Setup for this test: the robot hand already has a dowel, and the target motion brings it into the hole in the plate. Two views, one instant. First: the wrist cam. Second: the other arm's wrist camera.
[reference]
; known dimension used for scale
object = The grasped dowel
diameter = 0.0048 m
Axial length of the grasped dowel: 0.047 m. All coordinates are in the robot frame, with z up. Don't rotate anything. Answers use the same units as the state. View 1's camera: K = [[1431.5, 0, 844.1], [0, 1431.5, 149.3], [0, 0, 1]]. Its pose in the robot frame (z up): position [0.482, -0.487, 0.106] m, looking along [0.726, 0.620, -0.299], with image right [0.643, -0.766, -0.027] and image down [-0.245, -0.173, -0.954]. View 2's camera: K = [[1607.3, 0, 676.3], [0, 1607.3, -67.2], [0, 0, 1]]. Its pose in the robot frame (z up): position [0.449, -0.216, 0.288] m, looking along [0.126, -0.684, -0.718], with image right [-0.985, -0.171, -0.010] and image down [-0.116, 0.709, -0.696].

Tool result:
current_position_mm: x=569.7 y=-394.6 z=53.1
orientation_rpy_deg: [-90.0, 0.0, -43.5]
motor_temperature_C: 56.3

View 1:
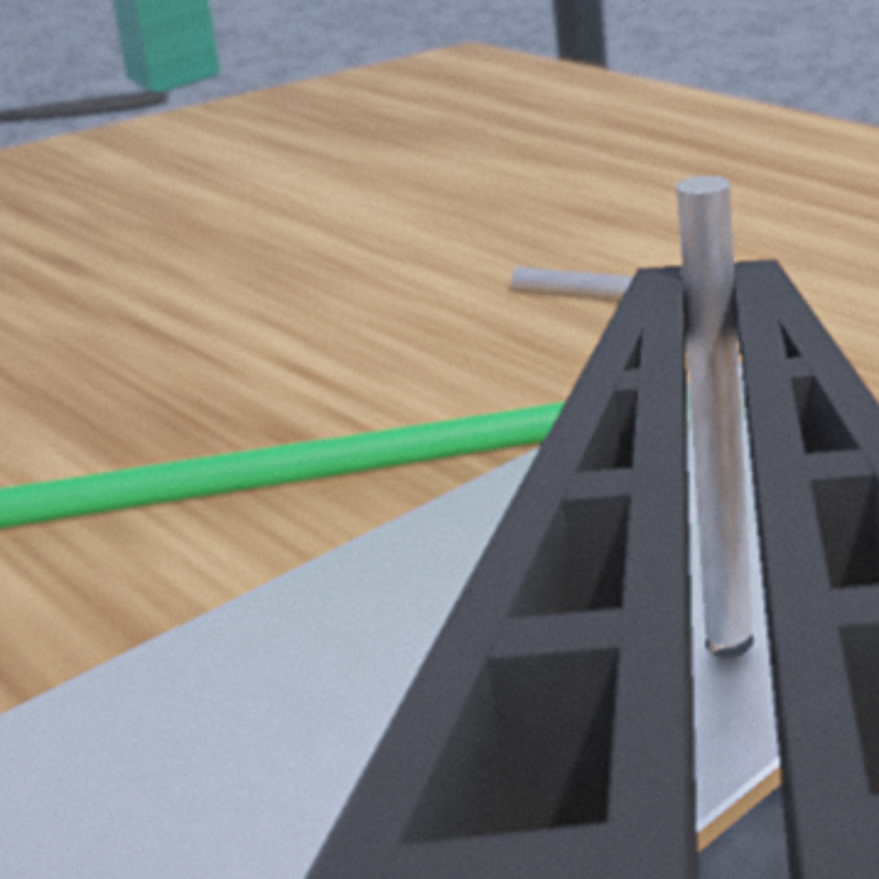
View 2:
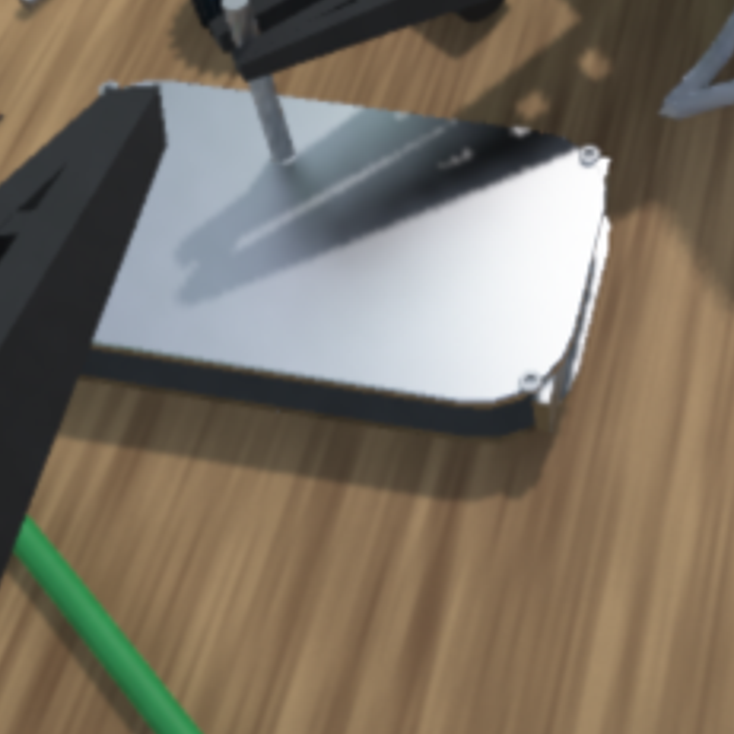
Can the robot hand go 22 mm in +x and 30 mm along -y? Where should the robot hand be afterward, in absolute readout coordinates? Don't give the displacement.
x=591.7 y=-424.6 z=53.1
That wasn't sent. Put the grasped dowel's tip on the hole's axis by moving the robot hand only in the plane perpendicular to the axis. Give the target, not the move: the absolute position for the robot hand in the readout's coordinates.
x=569.7 y=-394.6 z=53.1
